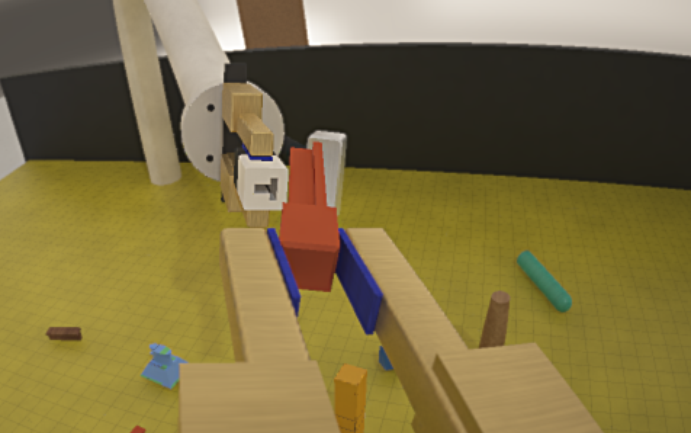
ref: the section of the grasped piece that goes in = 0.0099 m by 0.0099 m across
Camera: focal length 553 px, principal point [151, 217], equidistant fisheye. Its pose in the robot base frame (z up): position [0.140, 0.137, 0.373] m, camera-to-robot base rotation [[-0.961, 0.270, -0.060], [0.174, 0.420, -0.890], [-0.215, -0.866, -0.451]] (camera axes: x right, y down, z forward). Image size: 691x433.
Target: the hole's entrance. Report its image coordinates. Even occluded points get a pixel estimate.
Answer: [265, 189]
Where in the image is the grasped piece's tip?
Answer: [305, 154]
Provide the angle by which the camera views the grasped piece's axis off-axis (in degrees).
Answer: 26 degrees
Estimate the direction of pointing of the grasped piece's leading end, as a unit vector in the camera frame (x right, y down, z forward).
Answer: [0.23, -0.54, 0.81]
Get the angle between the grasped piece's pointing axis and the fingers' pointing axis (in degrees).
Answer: 15 degrees
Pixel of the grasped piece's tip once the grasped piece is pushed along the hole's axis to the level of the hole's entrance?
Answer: [273, 122]
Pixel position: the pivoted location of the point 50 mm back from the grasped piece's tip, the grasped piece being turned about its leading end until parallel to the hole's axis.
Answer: [352, 202]
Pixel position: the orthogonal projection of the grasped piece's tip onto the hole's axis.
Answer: [293, 239]
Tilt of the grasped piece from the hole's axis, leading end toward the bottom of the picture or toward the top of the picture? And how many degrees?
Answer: up, 14 degrees
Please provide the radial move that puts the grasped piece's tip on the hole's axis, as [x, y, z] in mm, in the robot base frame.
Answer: [8.5, 2.5, -28.5]
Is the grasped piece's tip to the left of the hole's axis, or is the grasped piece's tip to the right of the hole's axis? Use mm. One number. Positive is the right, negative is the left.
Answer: 1.6
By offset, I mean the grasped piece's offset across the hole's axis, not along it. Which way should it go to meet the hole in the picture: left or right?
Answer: Left
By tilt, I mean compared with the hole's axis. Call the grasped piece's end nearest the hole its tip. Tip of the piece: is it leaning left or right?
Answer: Right.
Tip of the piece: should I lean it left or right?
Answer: Left.
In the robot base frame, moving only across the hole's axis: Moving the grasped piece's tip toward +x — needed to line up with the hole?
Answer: yes
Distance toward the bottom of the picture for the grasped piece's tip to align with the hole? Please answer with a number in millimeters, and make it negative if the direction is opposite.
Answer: 29.8
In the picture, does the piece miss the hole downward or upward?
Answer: It misses upward in the picture.
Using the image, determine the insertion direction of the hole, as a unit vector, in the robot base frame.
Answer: [-0.18, -0.97, -0.14]
